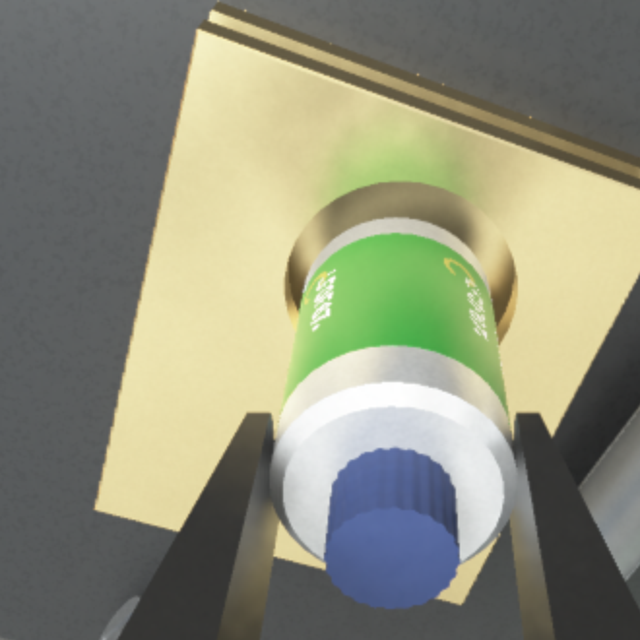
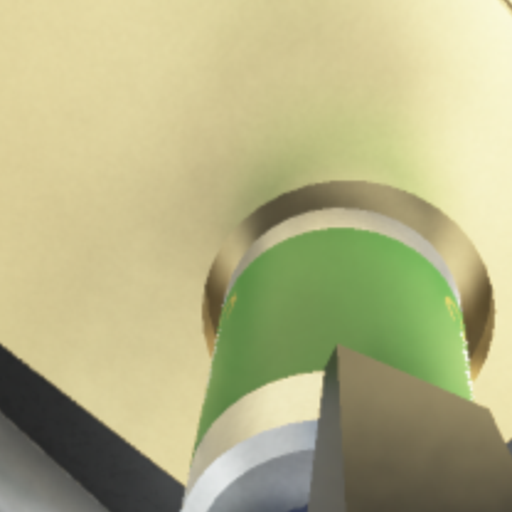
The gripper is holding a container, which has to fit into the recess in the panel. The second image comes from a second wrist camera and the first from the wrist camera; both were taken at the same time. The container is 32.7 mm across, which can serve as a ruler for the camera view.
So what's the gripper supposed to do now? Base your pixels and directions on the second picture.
It's lined up and straight, so slide it straight in.
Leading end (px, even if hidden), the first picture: (397, 301)
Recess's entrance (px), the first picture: (401, 294)
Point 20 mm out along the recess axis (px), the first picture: (400, 351)
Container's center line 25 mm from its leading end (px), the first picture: (395, 375)
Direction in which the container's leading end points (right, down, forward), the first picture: [0.00, -0.59, 0.81]
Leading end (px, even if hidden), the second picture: (342, 314)
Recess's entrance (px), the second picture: (348, 322)
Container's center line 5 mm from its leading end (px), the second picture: (342, 331)
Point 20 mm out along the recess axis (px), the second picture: (347, 395)
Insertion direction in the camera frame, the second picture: [0.00, -0.59, 0.81]
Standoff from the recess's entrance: 0 mm
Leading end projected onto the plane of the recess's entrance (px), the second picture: (342, 314)
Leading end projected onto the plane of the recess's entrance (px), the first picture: (397, 301)
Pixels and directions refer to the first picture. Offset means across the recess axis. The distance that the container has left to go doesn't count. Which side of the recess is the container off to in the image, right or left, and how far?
Left, 1 mm
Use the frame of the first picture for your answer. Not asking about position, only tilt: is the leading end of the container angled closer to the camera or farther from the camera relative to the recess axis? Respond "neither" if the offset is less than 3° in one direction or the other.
neither
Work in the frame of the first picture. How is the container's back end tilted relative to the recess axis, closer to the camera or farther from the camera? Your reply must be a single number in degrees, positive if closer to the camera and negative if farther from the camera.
0
